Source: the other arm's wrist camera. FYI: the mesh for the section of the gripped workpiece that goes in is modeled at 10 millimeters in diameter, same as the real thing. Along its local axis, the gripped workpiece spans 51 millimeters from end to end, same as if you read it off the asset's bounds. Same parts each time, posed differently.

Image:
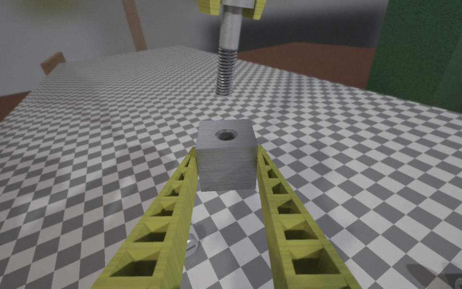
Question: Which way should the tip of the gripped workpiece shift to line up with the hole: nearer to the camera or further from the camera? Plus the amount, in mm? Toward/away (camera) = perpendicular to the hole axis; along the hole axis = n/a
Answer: nearer, 5.8 mm
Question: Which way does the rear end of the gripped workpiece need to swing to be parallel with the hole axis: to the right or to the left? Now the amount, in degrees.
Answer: left, 8.7°
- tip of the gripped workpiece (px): (223, 94)
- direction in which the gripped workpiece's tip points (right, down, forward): [-0.12, 0.82, 0.55]
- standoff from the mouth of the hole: 23.2 mm

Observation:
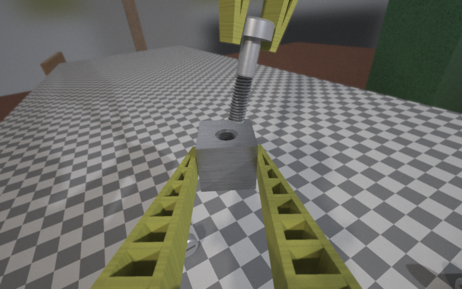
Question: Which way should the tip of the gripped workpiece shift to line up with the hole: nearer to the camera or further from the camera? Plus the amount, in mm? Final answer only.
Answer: further, 2.8 mm
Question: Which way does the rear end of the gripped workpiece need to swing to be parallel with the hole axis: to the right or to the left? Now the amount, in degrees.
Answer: left, 11.8°
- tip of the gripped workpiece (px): (235, 120)
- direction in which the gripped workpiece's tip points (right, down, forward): [-0.17, 0.90, 0.39]
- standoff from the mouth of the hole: 10.4 mm

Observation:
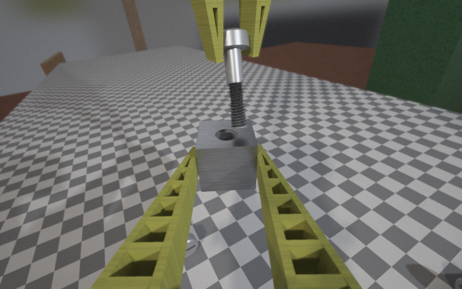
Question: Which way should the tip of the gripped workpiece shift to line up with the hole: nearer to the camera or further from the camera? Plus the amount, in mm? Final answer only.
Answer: further, 1.6 mm
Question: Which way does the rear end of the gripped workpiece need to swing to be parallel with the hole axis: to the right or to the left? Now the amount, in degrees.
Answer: right, 4.1°
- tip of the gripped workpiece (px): (239, 127)
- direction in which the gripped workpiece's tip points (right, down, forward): [0.10, 0.97, 0.21]
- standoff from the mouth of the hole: 5.6 mm

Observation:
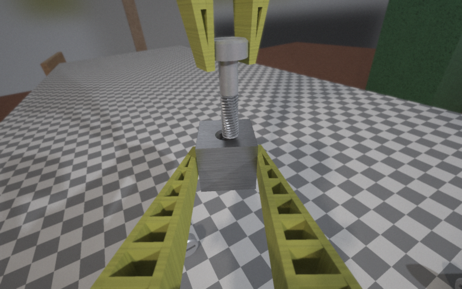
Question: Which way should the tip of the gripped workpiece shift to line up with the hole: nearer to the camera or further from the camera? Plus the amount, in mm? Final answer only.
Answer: further, 4.1 mm
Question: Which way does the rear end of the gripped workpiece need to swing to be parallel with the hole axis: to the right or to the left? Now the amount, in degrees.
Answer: 0.0°
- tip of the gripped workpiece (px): (230, 134)
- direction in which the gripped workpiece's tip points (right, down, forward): [0.03, 0.84, 0.54]
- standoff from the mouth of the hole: 2.0 mm

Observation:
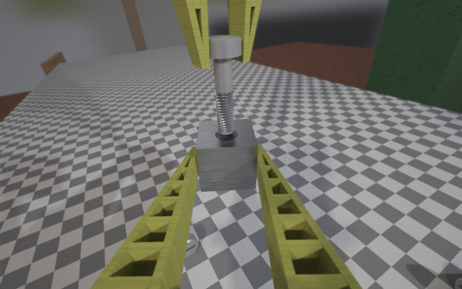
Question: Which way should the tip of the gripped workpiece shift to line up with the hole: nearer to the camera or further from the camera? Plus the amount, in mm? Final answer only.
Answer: nearer, 0.3 mm
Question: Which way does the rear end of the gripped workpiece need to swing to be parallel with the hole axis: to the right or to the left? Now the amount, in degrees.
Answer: 0.0°
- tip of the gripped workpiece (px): (225, 130)
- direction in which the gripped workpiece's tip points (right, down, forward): [0.03, 0.84, 0.54]
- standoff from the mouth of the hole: 2.3 mm

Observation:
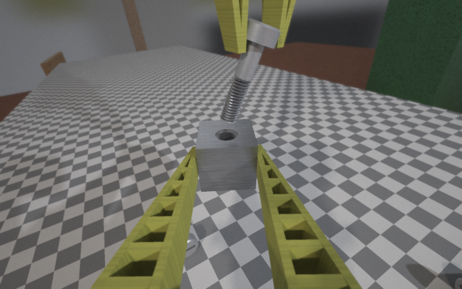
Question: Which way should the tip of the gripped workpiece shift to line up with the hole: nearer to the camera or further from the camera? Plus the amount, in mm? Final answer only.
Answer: further, 1.6 mm
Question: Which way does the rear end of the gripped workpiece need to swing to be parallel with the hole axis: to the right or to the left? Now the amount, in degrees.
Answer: left, 20.1°
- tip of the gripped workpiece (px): (227, 119)
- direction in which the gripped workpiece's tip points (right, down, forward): [-0.31, 0.81, 0.50]
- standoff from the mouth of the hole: 10.7 mm

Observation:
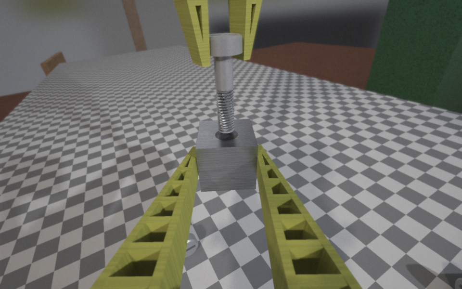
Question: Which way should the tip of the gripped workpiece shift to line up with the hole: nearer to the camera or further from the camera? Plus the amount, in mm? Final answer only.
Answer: 0.0 mm
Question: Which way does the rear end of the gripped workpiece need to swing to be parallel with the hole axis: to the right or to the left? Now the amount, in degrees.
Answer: 0.0°
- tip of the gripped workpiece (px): (226, 129)
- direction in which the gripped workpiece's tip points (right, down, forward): [0.03, 0.84, 0.54]
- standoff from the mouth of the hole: 3.4 mm
